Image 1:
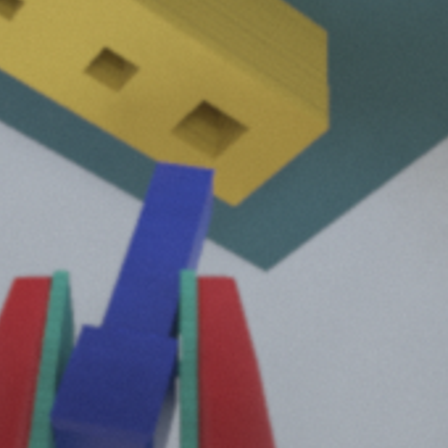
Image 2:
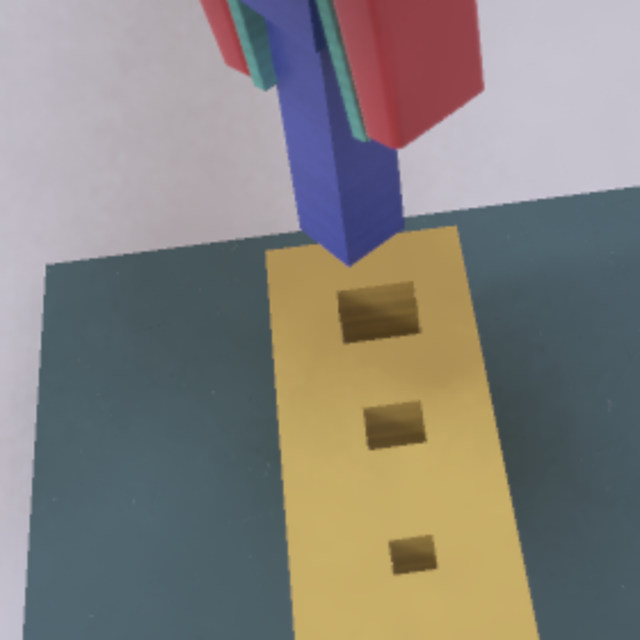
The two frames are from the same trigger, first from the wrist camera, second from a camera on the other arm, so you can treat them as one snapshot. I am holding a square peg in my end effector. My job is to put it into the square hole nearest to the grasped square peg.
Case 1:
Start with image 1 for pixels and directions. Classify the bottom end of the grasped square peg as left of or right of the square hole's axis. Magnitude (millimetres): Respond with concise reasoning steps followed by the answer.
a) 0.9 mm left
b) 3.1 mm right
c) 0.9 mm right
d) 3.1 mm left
Tip at (186, 185), square hole at (209, 130)
Gap along the axis ≈ 20.4 mm
Pushed straight in, it lands at (195, 112)
Its miss has a component of 15.4 px left
Scale that way ≈ 4.99 px/mm
Offset = 15.4 / 4.99 = 3.1 mm
=> d

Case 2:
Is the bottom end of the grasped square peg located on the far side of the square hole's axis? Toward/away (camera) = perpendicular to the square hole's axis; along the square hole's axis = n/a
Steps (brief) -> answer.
Image 1: tip at (186, 185), square hole at (209, 130)
Image 2: tip at (352, 230), square hole at (378, 312)
Let g be the gap along the axis, d the offset away from image 1's camera, and s the offset to the right in image 1
s ≈ -3.1 mm
In image 1 it looks 10.5 mm out along the axis: 0.67 g + 0.74 d + 0.01 s = 10.5
In image 2 it looks -2.1 mm across the axis (right is positive): 0.85 d - 0.53 s = -2.1
Solving: g = 20.6 mm, d = -4.4 mm
=> no

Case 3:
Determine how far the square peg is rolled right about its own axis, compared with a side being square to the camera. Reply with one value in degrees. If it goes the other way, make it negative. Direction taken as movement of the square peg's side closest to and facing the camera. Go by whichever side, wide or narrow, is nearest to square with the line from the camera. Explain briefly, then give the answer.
Across its tip, its midline runs from (160, 181) to (211, 188)
Square to the camera, that would run from (161, 177) to (210, 192)
So it's rolled about 12° left
=> -12

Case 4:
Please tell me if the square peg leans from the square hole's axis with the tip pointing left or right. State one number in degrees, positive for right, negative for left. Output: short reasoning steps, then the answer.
Tip at (186, 185)
50 mm back along its center line: (117, 410)
If it were straight, that would be at (153, 427)
The difference has a component of 37.7 px left
At about 6.89 px/mm, that's 37.7 / 6.89 = 5.5 mm
Its rear end leans asin(5.5 / 50) = 6° that way, so its tip points right
=> 6

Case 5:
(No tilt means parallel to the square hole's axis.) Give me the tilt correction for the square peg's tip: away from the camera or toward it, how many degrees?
Toward the camera, 3°

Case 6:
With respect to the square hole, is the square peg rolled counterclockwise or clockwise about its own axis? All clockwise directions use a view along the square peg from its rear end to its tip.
counterclockwise

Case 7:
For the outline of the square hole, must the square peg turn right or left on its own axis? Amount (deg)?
right, 36°
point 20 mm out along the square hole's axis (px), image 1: (200, 201)
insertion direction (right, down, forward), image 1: [0.08, -0.69, 0.72]
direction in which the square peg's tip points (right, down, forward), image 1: [0.18, -0.62, 0.76]
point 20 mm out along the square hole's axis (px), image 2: (364, 208)
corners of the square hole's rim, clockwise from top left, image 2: (336, 291), (413, 281), (422, 333), (342, 344)
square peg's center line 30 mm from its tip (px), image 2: (331, 68)
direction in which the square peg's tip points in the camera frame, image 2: [0.03, 0.62, 0.78]
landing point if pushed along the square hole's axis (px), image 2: (367, 336)

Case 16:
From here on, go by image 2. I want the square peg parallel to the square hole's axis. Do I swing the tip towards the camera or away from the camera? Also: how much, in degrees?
towards, 7°
